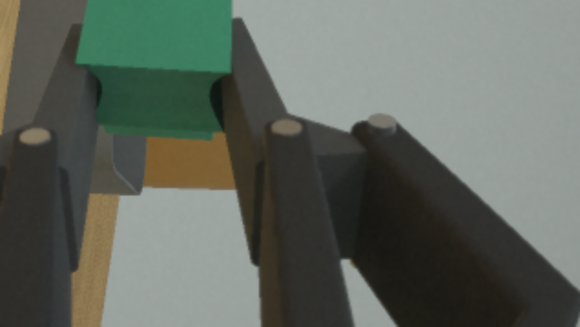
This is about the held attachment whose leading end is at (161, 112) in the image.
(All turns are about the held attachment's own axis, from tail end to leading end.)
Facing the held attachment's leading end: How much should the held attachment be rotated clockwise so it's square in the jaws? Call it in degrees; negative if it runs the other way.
6.9

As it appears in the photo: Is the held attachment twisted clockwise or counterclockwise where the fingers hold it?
clockwise
